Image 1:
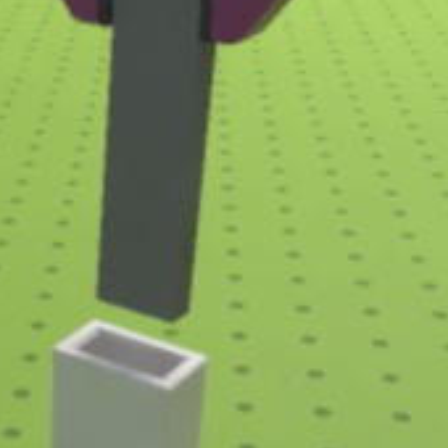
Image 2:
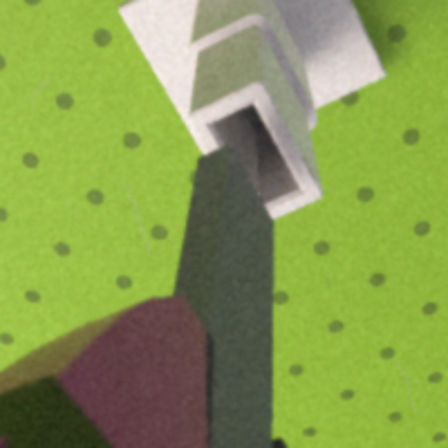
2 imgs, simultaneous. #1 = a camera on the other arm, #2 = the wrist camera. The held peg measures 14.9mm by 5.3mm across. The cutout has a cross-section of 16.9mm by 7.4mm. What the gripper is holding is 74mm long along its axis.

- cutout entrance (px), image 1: [128, 351]
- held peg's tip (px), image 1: [141, 307]
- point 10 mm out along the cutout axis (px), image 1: [131, 298]
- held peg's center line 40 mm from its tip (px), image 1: [161, 67]
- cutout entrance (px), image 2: [257, 158]
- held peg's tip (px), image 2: [236, 188]
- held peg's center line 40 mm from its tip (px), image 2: [221, 366]
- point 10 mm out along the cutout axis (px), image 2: [258, 188]
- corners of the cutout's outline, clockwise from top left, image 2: [211, 124], [253, 104], [300, 190], [260, 209]
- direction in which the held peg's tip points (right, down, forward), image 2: [0.08, -0.42, 0.90]
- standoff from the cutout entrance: 7 mm
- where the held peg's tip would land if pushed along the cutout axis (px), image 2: [236, 168]
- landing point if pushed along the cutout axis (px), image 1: [139, 343]
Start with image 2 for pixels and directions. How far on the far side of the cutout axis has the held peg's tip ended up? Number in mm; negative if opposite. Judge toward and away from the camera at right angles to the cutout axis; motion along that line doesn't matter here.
2
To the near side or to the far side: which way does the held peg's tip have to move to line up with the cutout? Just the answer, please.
near side
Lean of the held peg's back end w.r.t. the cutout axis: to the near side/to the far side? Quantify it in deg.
far side, 1°
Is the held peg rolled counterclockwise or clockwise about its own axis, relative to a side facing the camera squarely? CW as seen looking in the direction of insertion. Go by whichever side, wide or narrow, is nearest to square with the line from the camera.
counterclockwise
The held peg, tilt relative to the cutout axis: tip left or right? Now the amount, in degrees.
right, 2°
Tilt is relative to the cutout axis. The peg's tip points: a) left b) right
b
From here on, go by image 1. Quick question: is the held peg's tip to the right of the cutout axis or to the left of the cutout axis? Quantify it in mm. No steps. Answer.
right, 2 mm
